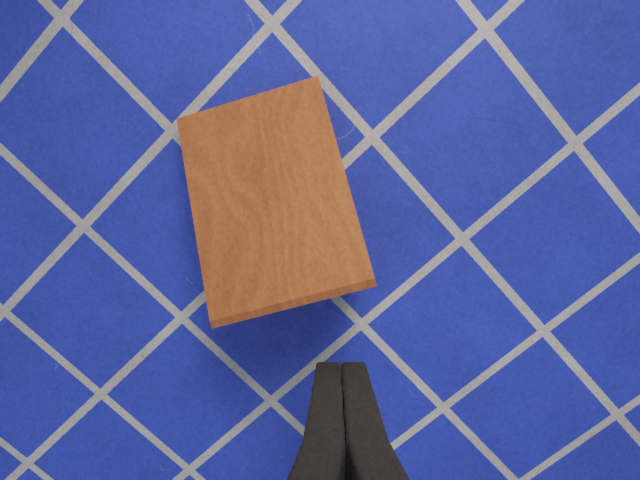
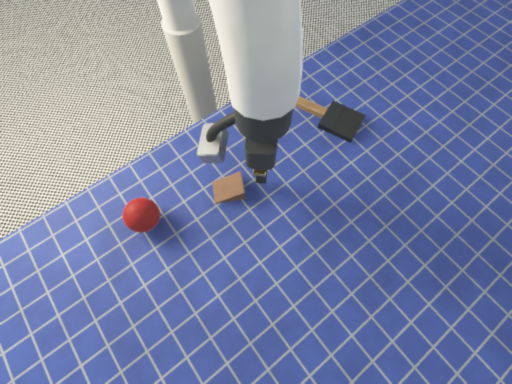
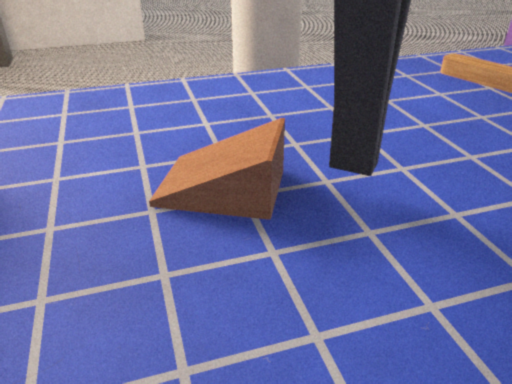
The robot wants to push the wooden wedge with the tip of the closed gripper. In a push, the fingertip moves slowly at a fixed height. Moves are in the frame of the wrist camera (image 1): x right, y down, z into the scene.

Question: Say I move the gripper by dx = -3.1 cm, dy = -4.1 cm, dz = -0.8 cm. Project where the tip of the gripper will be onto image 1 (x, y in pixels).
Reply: (225, 247)

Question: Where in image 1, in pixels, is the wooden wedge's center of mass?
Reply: (279, 218)

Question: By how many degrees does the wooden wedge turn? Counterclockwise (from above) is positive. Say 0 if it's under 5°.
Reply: -32
